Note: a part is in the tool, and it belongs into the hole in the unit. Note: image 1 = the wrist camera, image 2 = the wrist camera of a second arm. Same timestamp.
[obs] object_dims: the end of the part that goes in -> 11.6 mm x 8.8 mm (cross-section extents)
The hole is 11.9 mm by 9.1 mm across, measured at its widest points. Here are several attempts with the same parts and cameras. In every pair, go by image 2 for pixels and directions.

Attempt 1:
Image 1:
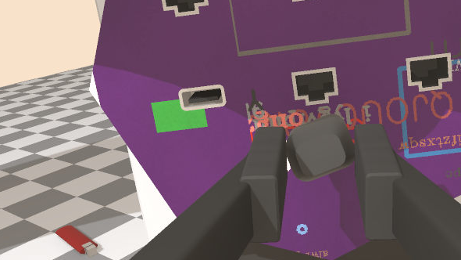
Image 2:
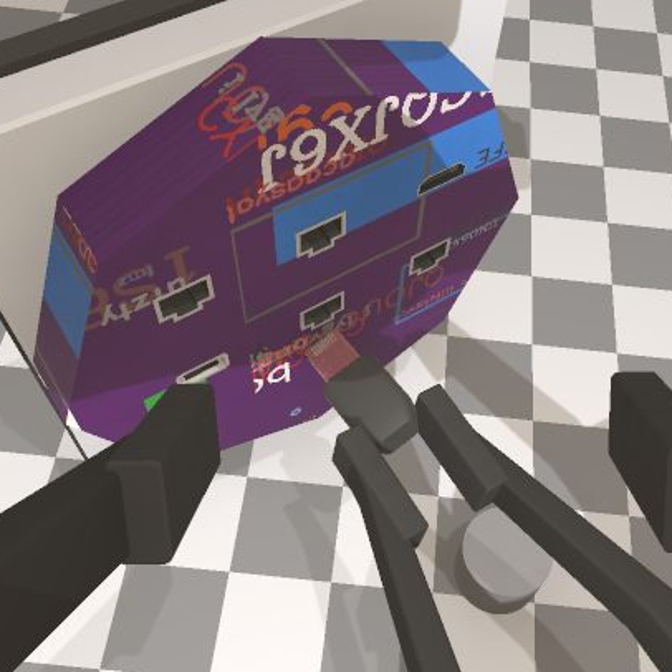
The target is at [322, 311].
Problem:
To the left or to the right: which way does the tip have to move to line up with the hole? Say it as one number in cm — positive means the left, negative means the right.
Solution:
-0.6
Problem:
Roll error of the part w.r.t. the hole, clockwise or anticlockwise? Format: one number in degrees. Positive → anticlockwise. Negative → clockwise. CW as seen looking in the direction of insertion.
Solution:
+14
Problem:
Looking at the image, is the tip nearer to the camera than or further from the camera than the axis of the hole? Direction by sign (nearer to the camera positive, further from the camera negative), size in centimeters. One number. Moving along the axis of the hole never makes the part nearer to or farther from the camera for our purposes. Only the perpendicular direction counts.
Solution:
-1.6
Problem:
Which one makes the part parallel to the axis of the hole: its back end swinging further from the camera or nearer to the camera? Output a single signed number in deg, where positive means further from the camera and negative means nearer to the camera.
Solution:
+10
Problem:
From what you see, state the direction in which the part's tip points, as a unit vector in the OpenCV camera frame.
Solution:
[-0.56, -0.61, 0.56]
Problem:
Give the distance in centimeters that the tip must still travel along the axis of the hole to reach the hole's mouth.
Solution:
0.1 cm

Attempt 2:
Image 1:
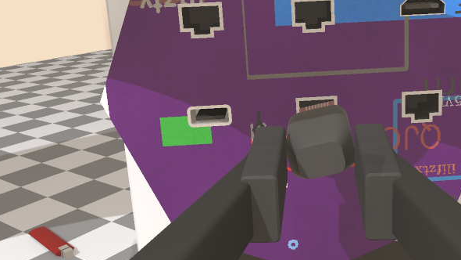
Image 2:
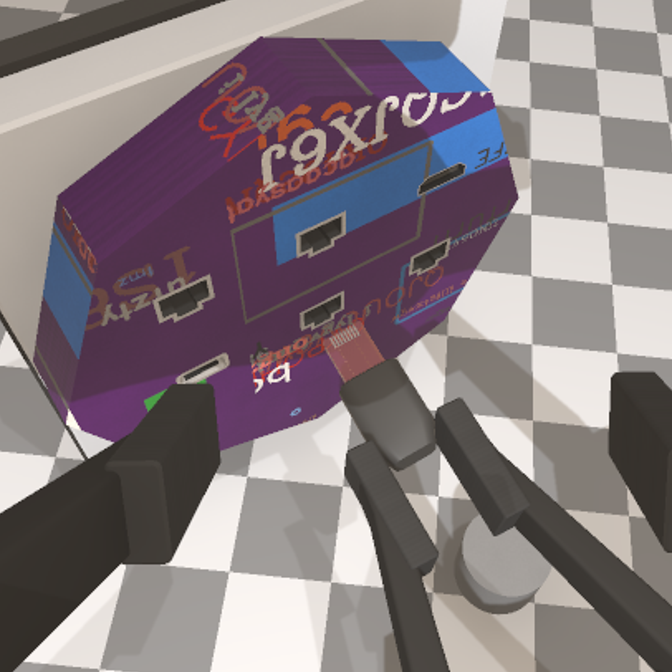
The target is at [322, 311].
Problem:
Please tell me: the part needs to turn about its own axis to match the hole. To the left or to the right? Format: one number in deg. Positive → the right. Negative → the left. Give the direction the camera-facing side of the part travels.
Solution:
+12
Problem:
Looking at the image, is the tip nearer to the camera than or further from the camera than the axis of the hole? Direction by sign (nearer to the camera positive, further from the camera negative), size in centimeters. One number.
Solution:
+0.1
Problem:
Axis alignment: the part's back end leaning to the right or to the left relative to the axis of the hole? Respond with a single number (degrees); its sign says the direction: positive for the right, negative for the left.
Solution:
-5
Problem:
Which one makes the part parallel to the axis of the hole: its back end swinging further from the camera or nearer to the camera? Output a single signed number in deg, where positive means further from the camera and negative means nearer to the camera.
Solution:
0
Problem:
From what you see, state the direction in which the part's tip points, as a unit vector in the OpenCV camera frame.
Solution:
[-0.49, -0.77, 0.41]
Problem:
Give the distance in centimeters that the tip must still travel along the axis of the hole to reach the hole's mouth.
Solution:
1.0 cm

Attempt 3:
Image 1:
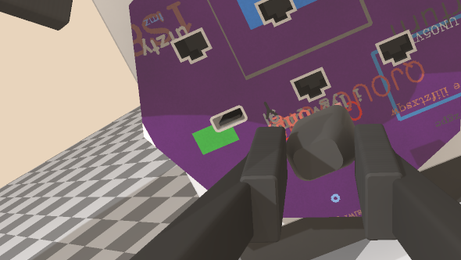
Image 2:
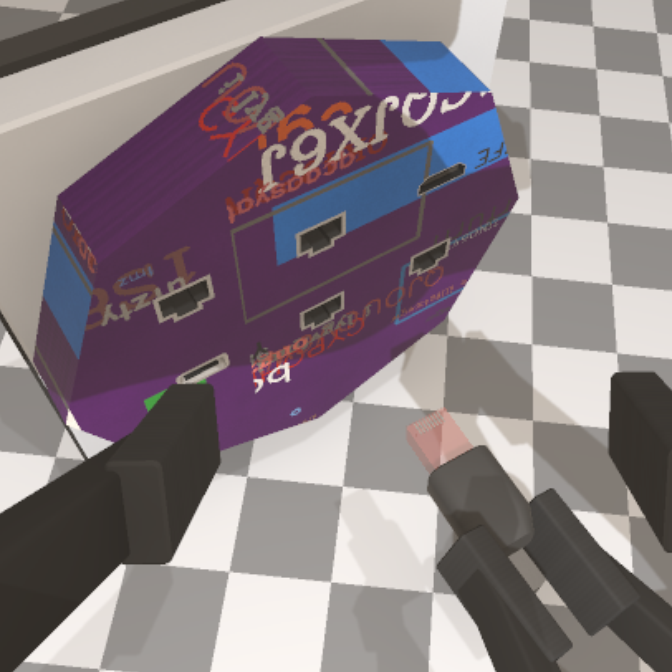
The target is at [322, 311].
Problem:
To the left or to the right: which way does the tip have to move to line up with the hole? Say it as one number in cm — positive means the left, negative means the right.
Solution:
+0.4
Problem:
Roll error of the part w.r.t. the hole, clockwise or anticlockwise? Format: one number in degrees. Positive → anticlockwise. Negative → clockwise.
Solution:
+2
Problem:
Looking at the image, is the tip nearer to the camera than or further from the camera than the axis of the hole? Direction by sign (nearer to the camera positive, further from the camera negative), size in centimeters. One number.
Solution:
-0.4
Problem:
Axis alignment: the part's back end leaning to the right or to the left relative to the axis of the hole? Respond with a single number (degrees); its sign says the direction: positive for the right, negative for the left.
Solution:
-2
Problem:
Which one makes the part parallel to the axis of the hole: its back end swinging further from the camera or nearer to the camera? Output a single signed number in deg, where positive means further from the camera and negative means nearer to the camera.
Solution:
+6
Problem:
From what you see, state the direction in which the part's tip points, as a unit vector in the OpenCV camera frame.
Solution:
[-0.51, -0.70, 0.50]
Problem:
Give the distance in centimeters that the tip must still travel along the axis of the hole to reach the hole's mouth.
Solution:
4.2 cm

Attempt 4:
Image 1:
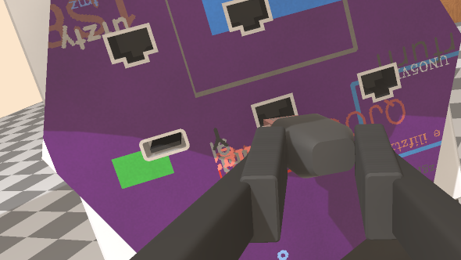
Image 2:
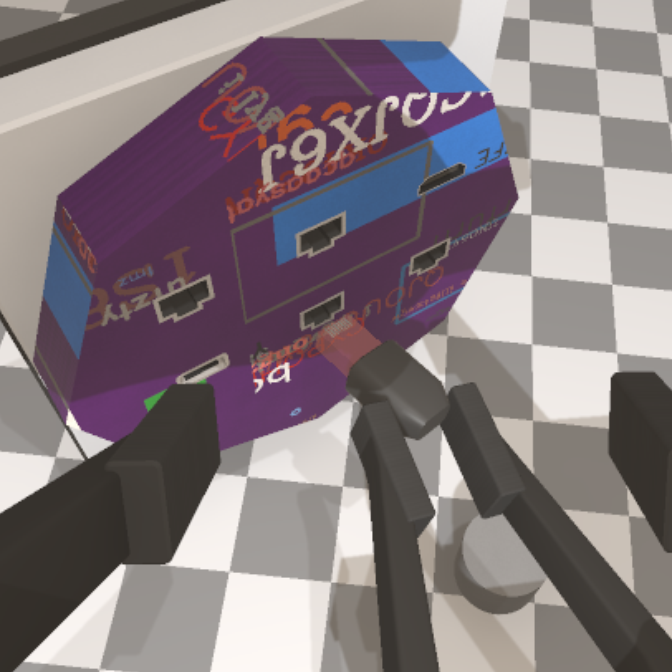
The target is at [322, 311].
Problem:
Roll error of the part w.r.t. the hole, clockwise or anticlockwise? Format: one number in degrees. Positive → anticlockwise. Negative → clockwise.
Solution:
-12
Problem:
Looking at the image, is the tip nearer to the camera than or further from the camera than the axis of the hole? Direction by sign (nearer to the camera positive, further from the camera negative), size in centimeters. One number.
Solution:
-0.4
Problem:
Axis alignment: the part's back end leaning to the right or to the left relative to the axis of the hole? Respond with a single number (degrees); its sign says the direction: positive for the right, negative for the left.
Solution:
+11
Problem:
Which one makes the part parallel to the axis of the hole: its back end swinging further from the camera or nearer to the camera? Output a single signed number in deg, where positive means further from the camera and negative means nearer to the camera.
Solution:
-3
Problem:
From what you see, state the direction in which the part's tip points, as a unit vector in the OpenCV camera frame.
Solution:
[-0.71, -0.62, 0.35]
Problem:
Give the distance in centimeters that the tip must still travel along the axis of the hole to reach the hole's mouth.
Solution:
0.4 cm
